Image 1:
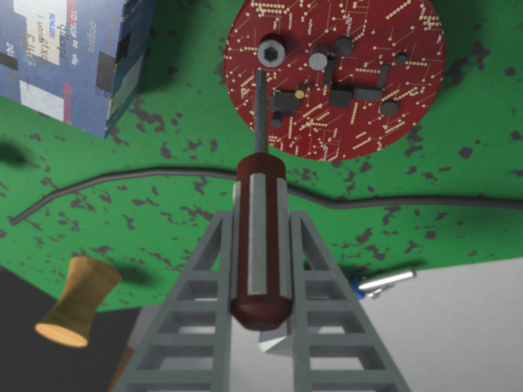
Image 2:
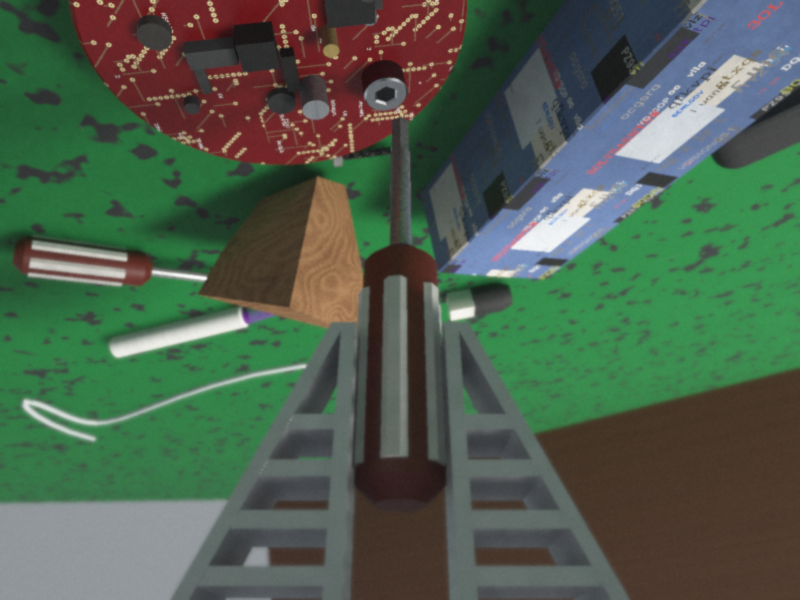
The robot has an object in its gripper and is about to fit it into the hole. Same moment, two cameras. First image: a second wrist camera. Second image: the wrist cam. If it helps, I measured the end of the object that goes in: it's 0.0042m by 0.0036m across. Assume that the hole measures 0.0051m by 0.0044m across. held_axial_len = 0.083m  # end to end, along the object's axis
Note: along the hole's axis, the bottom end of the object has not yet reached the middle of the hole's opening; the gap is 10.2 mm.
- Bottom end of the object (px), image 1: (261, 73)
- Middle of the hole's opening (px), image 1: (270, 54)
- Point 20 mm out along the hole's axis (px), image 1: (261, 84)
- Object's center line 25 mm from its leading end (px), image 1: (261, 127)
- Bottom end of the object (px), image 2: (400, 123)
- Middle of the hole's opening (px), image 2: (386, 95)
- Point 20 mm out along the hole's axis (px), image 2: (400, 164)
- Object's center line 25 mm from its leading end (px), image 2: (400, 205)
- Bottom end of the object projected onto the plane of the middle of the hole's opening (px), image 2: (393, 89)
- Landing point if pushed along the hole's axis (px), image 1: (266, 59)
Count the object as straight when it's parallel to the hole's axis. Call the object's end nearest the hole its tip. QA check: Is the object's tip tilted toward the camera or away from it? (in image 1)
The tip is tilted 6.6° toward the camera.
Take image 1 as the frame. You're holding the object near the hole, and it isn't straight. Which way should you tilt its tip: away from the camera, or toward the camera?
away
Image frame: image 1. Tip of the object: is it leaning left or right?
Left.
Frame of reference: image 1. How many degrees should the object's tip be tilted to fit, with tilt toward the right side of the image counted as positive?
11.6°
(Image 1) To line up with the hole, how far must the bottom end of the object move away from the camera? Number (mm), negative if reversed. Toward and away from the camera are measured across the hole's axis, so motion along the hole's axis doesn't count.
-2.2
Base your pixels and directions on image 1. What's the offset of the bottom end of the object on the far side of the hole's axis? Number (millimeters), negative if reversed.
2.2
